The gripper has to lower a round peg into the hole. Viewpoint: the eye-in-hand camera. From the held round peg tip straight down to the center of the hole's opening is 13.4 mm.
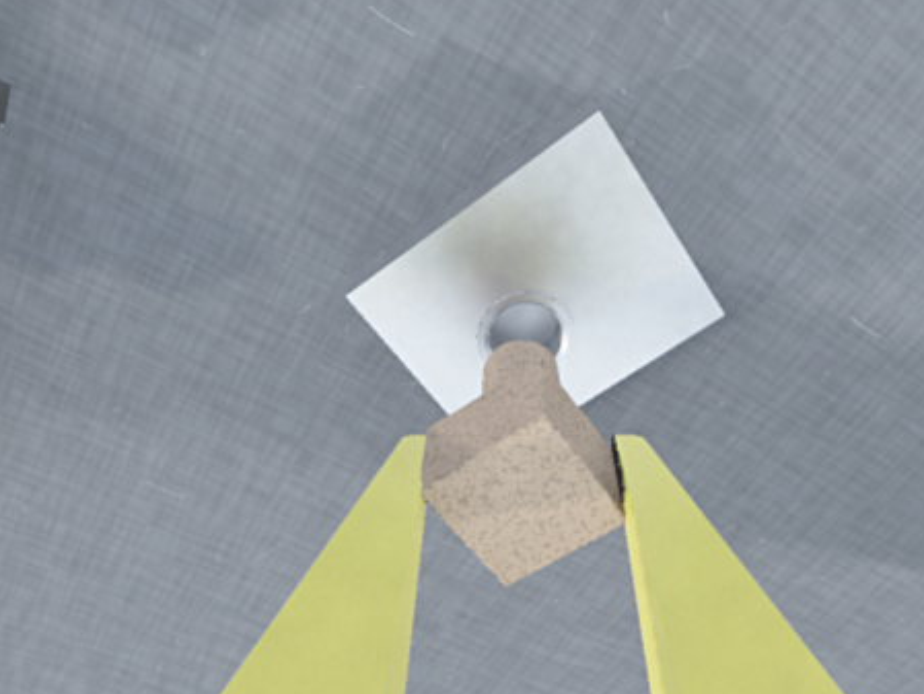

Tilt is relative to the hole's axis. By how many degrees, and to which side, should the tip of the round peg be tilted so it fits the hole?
2° to the left
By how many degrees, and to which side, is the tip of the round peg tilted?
2° to the right
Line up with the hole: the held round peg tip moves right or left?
right
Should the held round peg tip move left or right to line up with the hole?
right
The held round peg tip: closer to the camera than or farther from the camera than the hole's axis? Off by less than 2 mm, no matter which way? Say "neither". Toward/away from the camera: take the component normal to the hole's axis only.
farther
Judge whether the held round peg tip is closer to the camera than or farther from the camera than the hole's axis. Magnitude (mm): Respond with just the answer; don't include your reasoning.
4.1 mm farther
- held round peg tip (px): (520, 375)
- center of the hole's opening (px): (526, 340)
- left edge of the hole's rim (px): (489, 345)
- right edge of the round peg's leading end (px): (559, 371)
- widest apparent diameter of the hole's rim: 75 px
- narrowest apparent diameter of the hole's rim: 68 px
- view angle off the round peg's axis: 28°
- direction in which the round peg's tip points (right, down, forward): [0.00, -0.54, 0.84]
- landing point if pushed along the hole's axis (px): (518, 354)
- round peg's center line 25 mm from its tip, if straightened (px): (526, 420)
